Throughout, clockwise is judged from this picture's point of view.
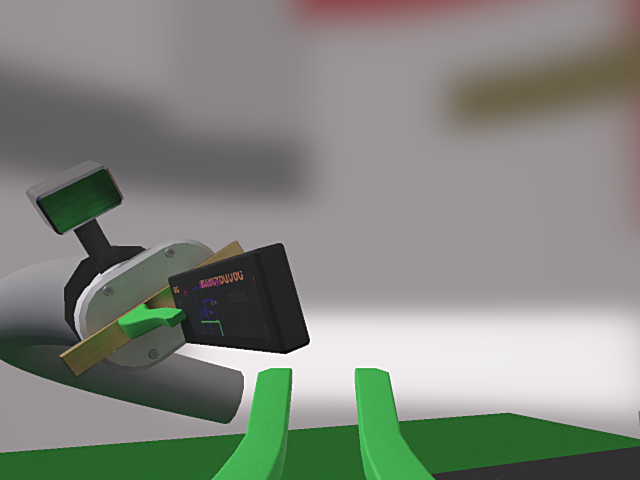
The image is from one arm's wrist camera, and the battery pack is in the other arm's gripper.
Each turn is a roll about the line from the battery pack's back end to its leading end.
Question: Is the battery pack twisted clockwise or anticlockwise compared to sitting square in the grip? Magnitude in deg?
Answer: 18.2° clockwise
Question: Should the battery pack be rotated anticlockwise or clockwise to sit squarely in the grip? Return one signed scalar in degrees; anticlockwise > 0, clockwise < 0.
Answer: 18.2
